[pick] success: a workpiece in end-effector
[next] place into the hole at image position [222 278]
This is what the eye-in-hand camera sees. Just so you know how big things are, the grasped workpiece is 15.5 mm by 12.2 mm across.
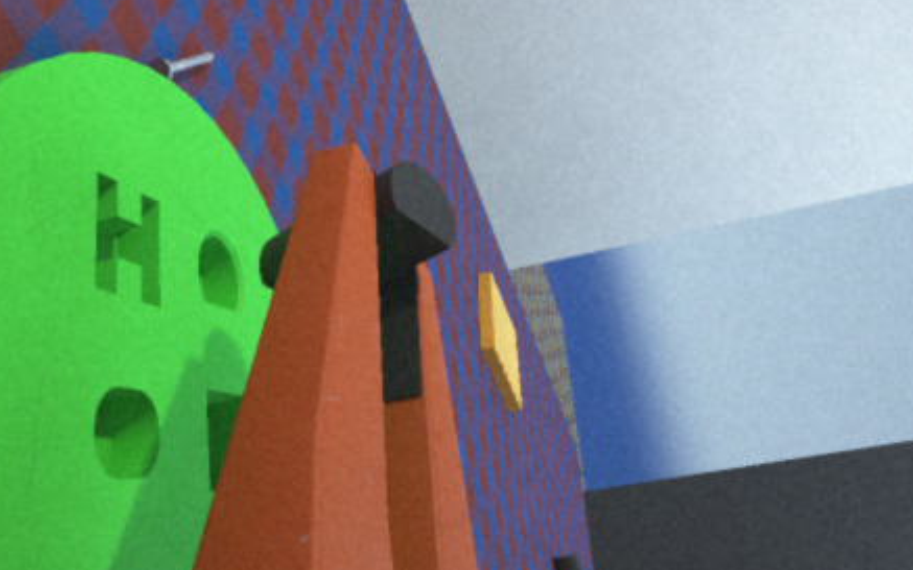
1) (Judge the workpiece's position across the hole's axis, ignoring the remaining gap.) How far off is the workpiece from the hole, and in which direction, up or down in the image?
2.7 mm down

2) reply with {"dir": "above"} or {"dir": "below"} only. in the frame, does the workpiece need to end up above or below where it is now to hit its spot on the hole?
{"dir": "above"}

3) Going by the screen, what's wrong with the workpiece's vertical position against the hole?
It's low

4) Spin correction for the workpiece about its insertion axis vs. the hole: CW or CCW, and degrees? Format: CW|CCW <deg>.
CCW 22

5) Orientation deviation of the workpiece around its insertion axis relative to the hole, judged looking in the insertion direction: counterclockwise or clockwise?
clockwise

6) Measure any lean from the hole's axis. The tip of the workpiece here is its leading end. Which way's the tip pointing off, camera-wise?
Away from the camera.

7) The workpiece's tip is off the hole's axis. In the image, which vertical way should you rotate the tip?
Up

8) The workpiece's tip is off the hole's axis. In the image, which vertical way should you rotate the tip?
Up

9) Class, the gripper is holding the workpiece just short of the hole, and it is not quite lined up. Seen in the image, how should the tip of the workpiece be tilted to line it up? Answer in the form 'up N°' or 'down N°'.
up 12°

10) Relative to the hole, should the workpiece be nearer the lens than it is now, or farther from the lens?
Farther

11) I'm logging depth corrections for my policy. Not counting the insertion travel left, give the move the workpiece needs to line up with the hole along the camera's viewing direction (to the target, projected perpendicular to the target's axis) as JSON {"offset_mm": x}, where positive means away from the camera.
{"offset_mm": 12.7}

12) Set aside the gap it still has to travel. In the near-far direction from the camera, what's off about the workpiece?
It's too near the camera.
